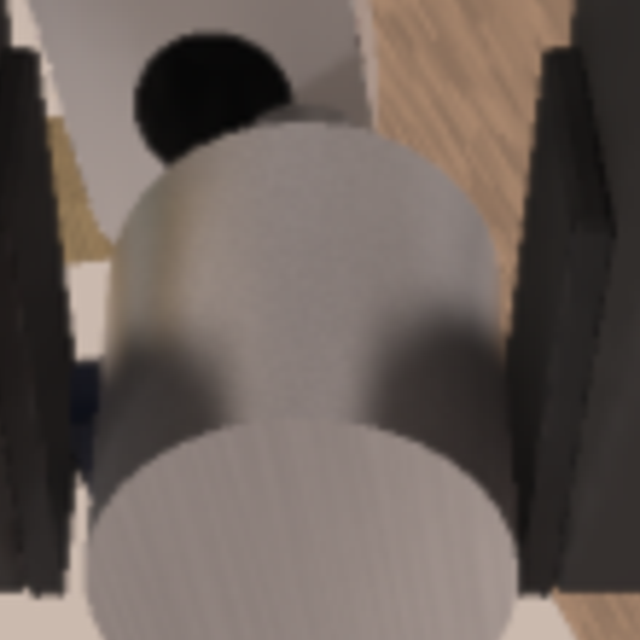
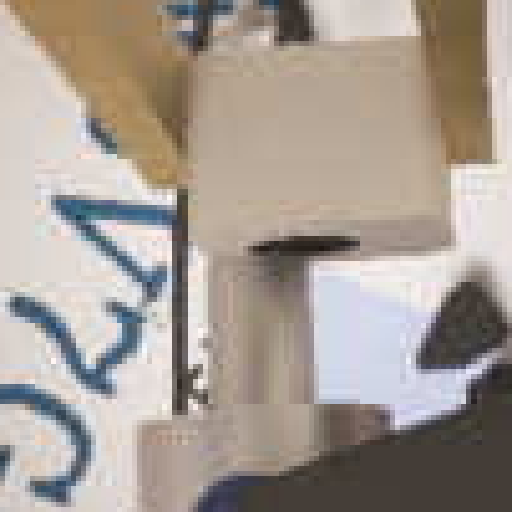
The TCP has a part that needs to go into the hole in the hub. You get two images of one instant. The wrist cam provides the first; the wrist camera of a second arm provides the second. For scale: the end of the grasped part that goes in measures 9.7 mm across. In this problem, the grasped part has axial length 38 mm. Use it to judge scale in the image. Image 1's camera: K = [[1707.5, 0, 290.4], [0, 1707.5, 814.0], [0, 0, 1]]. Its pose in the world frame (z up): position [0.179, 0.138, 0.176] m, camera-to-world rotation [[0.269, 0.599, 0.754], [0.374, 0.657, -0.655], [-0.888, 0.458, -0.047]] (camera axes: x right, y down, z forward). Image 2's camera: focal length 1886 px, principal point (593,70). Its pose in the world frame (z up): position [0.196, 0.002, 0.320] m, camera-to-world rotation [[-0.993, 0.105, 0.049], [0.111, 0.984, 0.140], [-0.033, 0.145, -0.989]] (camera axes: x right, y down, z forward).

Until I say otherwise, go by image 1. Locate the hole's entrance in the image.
(214,110)
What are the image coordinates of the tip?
(306,171)
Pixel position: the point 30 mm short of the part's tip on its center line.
(302,484)
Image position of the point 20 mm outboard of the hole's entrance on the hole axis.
(199,304)
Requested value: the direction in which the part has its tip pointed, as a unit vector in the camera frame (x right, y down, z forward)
[0.01, -0.79, 0.62]
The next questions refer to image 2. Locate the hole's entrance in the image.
(304,246)
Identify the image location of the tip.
(257,261)
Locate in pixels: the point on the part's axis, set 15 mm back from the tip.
(264,427)
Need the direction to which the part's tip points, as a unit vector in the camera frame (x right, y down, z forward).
[-0.09, -0.96, 0.27]
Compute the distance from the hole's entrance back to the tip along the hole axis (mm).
0 mm
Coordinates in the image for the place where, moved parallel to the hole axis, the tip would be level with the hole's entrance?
(257,260)
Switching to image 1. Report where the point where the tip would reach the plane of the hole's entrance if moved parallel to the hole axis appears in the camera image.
(306,170)
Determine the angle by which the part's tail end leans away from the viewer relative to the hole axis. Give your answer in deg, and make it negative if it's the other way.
0
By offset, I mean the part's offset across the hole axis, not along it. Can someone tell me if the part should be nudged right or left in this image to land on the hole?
It should be nudged left.
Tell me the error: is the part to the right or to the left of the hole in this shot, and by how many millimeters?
To the right, 6 millimeters
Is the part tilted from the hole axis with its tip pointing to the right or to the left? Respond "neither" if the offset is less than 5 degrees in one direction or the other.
neither
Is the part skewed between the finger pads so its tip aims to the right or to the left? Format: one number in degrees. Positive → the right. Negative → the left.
1
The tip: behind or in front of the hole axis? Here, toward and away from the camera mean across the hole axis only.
behind
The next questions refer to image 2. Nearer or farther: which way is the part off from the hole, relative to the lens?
Farther
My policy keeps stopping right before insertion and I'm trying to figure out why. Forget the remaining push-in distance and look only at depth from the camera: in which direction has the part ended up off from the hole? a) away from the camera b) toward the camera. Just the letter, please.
a
